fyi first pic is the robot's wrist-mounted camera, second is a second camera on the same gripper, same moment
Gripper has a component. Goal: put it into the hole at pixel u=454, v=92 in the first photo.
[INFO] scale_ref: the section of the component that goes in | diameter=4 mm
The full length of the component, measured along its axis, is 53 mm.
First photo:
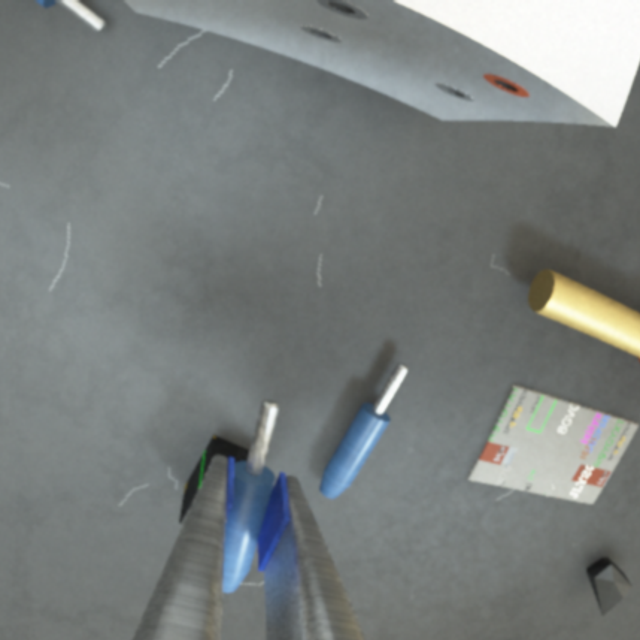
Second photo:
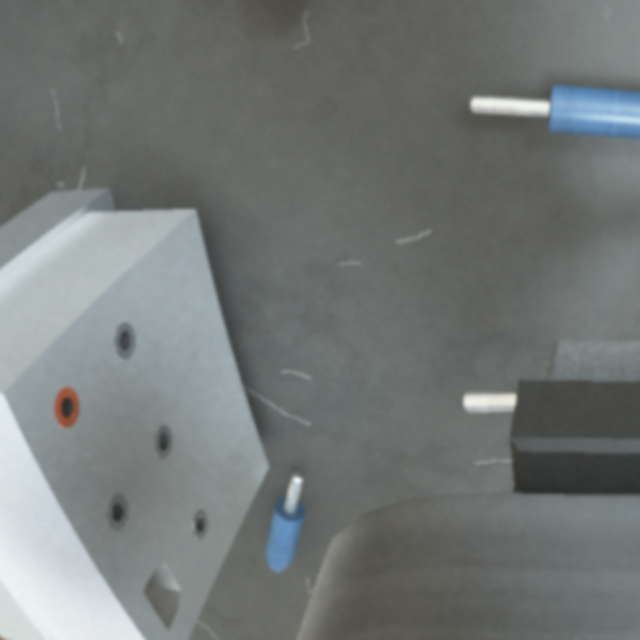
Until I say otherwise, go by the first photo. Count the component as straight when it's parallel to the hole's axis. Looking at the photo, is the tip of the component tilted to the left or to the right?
To the left.

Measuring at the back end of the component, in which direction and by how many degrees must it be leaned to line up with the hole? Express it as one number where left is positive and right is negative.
+8°

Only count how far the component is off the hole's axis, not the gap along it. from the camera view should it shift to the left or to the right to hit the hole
to the right

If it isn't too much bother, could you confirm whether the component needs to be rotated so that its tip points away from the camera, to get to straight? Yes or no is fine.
No

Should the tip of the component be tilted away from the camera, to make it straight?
No

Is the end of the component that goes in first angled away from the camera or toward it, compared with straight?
away
